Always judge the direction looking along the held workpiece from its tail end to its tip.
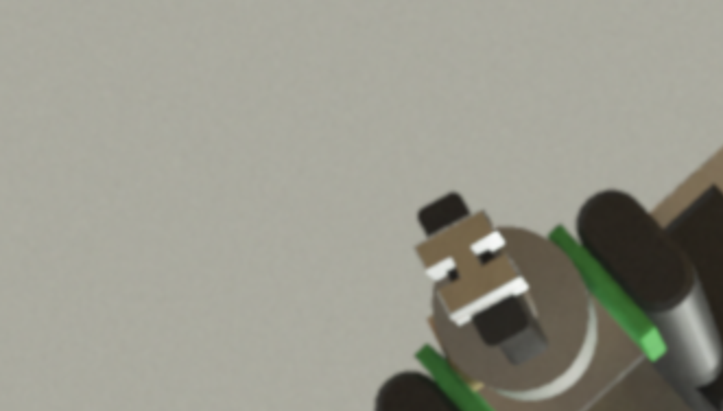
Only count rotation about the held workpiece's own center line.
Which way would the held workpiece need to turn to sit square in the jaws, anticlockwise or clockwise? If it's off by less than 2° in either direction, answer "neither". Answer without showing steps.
clockwise
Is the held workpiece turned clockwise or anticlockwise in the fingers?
anticlockwise
